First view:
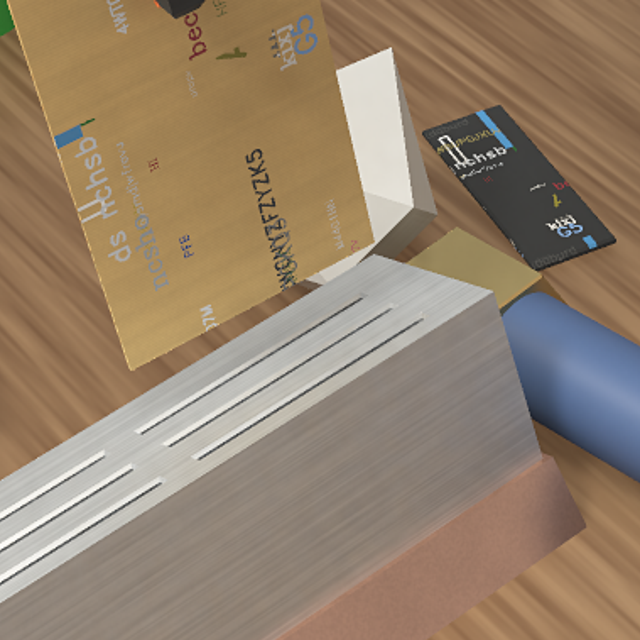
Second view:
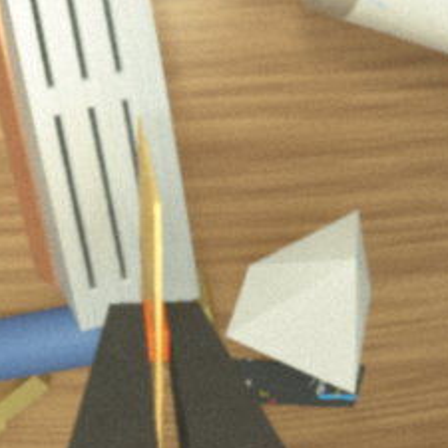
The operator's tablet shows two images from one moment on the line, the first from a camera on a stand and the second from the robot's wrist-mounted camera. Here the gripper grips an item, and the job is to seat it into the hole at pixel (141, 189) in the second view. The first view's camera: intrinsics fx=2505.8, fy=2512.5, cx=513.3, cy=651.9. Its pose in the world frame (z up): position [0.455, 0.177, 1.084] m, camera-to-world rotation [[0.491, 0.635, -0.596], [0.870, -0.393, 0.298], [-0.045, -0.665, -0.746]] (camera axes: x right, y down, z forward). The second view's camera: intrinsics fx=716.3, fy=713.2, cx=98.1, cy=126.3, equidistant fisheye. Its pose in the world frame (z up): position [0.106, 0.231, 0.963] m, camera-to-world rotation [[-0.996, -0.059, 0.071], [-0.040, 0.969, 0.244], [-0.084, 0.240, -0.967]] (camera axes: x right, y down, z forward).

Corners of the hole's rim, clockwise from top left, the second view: (122, 103), (128, 102), (158, 269), (153, 270)

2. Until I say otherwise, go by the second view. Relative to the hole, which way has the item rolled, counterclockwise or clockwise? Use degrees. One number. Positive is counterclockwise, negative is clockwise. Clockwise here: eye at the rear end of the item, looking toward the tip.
-9

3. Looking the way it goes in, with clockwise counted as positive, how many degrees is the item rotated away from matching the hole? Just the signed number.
+9

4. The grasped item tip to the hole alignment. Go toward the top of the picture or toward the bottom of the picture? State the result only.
Up

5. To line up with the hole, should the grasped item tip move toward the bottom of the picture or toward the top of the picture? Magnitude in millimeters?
2.7 mm up
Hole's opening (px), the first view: (253, 361)
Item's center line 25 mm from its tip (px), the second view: (144, 240)

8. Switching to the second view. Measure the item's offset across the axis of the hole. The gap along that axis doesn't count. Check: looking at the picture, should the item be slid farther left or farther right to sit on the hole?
Farther right

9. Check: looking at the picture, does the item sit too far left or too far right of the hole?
Too far left
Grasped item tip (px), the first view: (254, 305)
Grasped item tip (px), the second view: (140, 211)
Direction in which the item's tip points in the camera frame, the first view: [0.14, 0.67, 0.73]

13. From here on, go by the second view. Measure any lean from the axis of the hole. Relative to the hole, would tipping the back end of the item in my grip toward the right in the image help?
Yes
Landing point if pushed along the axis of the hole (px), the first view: (274, 361)
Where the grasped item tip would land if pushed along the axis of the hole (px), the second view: (128, 199)
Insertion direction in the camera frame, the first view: [0.25, 0.80, 0.55]

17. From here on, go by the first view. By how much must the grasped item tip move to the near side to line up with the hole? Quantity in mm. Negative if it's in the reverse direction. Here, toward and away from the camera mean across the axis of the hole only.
-3.0

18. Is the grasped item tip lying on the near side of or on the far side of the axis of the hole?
Near side

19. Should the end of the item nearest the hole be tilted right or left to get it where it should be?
right

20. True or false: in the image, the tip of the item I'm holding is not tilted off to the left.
False

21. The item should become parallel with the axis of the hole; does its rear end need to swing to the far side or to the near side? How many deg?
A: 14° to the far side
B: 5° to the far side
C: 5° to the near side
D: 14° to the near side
A

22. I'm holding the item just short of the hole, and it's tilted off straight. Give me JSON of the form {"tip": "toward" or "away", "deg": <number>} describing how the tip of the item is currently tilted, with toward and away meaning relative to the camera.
{"tip": "away", "deg": 14}
